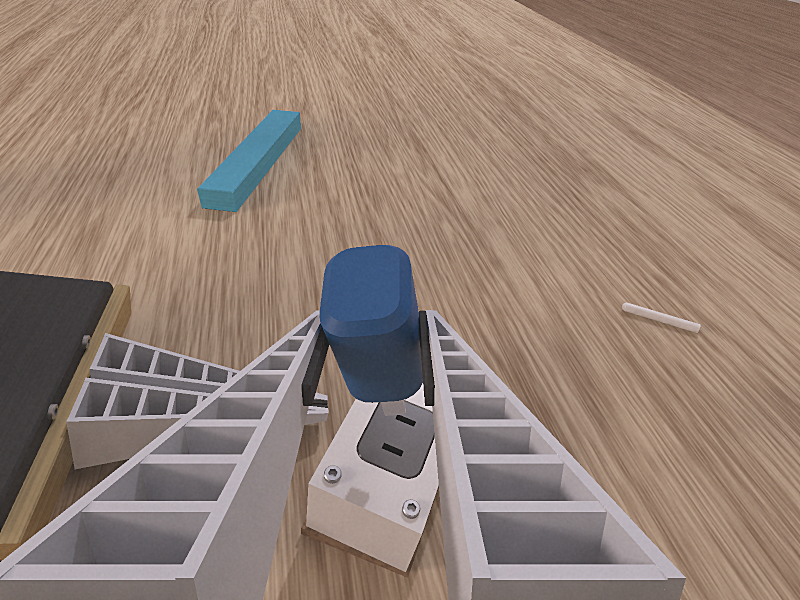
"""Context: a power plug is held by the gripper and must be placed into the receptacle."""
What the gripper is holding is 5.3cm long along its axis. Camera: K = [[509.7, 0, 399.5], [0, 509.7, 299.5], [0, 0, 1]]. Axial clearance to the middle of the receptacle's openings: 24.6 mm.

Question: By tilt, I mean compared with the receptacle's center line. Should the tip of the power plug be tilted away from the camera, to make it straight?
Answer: No
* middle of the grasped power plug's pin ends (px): [395, 394]
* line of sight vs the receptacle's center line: 33 degrees
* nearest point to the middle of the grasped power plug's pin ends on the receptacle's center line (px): [411, 391]
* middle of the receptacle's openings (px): [399, 434]

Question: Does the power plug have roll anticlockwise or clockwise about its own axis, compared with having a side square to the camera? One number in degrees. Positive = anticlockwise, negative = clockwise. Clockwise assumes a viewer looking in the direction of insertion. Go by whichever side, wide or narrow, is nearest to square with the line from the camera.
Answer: -14
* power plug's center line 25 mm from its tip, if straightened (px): [408, 339]
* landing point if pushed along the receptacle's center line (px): [385, 438]
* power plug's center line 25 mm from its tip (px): [383, 348]

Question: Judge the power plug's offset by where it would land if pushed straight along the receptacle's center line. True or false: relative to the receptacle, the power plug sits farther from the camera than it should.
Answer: False

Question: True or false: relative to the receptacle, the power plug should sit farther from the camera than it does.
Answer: True

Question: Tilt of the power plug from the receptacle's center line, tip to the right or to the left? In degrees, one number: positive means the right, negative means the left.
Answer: 14

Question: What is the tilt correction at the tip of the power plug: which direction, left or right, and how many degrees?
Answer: Left, 14°

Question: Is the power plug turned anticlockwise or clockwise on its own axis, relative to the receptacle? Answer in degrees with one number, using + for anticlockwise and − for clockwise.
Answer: 21

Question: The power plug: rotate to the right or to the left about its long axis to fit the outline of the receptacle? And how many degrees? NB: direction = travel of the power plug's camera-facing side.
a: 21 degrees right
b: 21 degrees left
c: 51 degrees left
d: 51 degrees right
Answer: b
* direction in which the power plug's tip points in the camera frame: [0.13, 0.63, 0.76]
